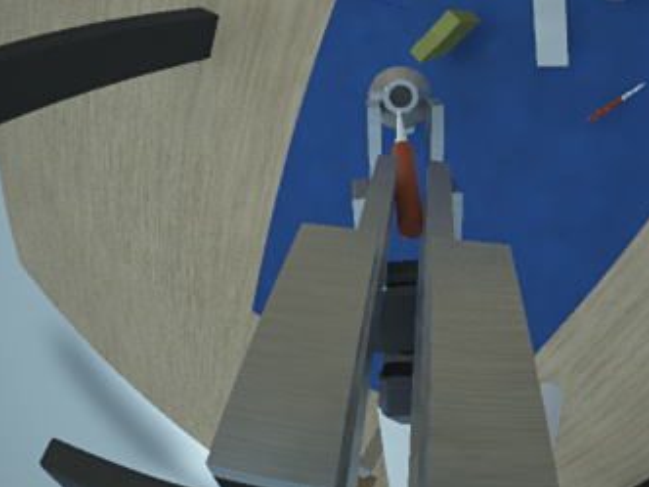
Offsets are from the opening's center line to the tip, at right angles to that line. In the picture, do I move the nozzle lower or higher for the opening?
Move it higher in the picture.
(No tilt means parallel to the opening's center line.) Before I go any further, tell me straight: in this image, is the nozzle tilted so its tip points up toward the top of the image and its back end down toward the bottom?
Yes
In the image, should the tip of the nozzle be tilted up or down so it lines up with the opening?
down
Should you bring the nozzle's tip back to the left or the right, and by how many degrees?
The right, 2°
